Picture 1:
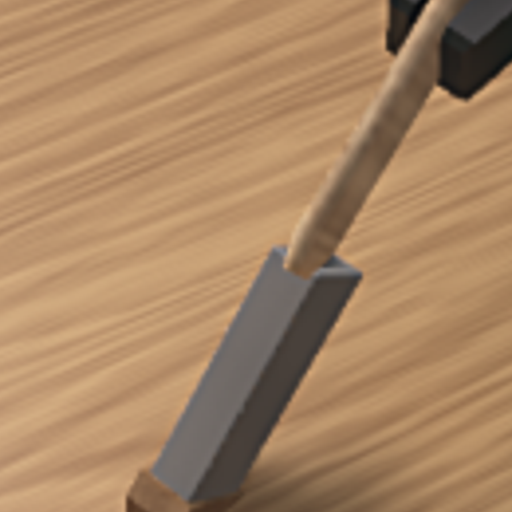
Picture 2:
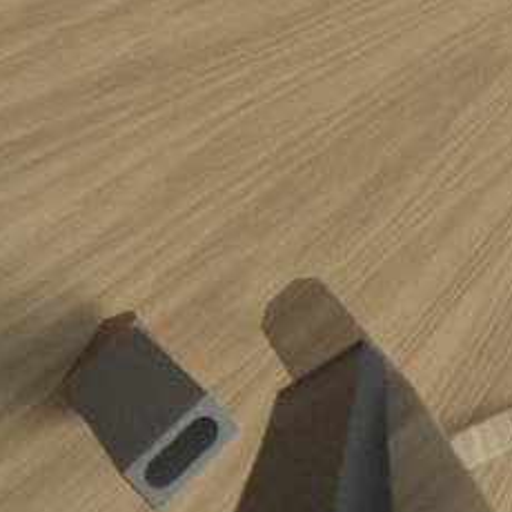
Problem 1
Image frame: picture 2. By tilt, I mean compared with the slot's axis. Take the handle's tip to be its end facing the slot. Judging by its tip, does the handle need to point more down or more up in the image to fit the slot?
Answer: down
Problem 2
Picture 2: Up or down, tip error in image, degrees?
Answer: Up 8.3°
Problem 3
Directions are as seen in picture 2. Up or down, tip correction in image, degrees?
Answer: Down 8.3°
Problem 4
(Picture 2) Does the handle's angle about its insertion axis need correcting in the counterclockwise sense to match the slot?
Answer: No.
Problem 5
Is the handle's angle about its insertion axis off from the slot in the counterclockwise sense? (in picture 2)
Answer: Yes.
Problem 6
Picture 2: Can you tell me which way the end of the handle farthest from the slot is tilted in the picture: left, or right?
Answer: Left
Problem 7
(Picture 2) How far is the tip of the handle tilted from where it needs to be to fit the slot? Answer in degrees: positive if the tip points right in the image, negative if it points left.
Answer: +6.9°
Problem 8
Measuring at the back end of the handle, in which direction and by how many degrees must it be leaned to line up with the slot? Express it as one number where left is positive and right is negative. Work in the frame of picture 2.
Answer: -6.9°
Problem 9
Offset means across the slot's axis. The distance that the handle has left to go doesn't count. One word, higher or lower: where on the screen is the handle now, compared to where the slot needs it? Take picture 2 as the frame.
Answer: higher
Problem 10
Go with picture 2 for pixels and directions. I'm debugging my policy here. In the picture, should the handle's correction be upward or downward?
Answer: Downward
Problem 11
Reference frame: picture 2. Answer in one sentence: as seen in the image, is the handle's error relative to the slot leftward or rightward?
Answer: Its error is rightward.
